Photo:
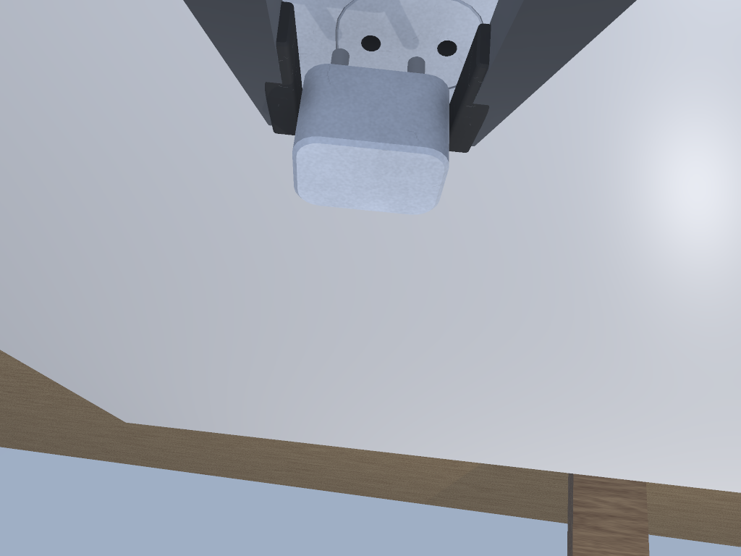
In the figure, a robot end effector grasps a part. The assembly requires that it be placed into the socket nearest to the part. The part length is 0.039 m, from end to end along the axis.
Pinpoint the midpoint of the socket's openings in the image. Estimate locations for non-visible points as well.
(409, 46)
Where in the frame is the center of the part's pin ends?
(378, 58)
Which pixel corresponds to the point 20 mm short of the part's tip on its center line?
(373, 117)
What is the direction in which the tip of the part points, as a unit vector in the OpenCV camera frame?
[0.06, -0.87, 0.49]
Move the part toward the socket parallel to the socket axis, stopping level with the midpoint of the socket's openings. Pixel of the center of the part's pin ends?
(379, 50)
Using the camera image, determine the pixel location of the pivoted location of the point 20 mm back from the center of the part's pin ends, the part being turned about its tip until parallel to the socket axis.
(373, 117)
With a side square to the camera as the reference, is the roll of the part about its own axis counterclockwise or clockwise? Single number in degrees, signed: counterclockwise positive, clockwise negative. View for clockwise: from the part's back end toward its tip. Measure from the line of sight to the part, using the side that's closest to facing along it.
-1
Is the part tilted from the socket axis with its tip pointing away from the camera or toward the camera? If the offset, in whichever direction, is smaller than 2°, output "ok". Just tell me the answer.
ok
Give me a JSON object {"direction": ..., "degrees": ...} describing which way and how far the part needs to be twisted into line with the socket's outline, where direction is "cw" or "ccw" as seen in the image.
{"direction": "ccw", "degrees": 3}
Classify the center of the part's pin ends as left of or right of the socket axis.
Left
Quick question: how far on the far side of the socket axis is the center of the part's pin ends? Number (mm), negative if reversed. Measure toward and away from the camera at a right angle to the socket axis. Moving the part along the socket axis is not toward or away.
+2
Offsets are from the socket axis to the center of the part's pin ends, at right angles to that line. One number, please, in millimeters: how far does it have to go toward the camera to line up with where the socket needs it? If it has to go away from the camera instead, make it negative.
+2 mm
